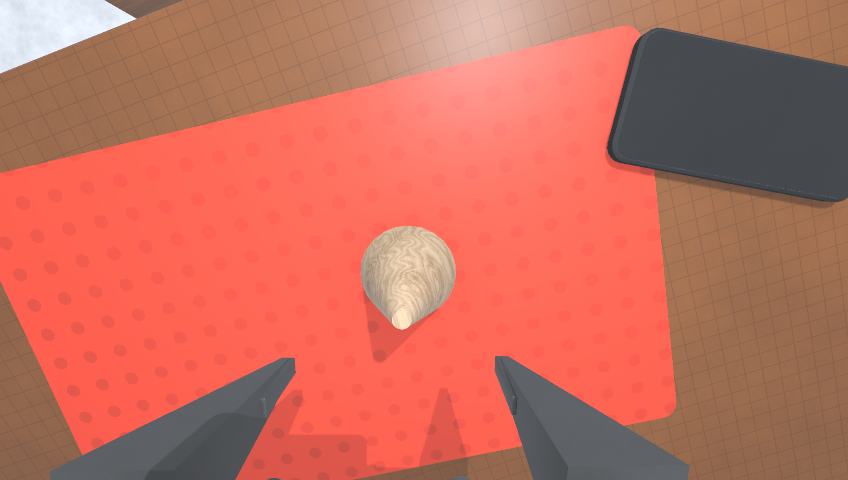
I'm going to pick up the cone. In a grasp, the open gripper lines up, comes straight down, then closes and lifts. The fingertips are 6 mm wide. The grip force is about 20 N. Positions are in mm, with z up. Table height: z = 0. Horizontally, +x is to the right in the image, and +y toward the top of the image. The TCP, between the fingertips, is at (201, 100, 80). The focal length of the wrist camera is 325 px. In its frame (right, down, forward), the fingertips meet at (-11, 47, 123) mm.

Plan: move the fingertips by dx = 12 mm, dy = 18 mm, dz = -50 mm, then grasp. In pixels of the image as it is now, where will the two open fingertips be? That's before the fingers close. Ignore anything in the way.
(353, 280) and (497, 279)

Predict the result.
It's held firmly, and lifts cleanly.
